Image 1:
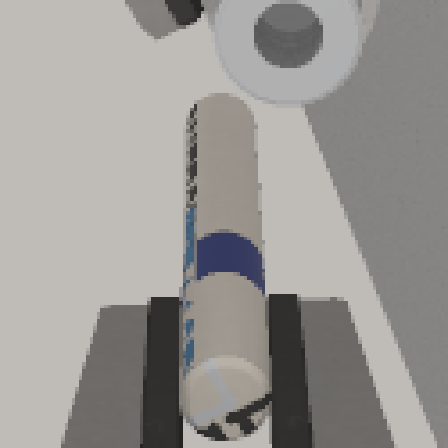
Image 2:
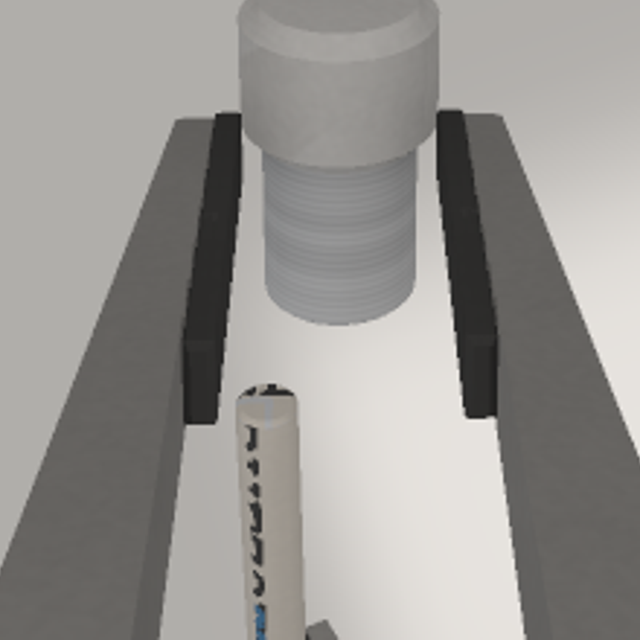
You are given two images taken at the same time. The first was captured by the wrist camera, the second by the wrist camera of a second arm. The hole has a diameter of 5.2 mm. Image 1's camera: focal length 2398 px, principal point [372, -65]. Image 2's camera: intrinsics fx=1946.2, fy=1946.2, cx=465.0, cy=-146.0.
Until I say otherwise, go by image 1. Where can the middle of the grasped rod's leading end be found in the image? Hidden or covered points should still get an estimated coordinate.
[220, 124]
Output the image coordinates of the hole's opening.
[288, 34]
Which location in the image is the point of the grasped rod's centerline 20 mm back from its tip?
[222, 231]
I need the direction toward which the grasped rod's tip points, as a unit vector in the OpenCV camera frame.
[-0.07, -0.26, 0.96]
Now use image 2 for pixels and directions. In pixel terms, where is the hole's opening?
[340, 283]
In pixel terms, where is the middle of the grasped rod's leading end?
[266, 401]
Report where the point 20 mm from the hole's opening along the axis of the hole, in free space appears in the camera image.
[341, 497]
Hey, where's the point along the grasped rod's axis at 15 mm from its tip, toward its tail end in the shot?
[272, 542]
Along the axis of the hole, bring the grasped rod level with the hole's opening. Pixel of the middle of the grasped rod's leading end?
[263, 275]
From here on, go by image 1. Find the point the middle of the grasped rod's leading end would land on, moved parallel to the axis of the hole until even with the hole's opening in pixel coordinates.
[227, 83]
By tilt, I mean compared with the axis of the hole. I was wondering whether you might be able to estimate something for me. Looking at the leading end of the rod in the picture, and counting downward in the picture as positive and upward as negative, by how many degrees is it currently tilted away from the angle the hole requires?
-4°
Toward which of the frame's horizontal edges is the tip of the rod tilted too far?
Toward the top edge
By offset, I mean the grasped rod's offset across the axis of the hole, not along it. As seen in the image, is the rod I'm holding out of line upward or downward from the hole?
downward
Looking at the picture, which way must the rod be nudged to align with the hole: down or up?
Up
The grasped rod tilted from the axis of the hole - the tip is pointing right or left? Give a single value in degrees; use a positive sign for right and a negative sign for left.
-3
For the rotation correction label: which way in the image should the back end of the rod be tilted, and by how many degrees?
Left, 3°
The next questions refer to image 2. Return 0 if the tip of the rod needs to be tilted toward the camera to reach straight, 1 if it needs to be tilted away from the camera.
1
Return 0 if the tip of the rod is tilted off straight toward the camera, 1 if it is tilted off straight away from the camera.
0
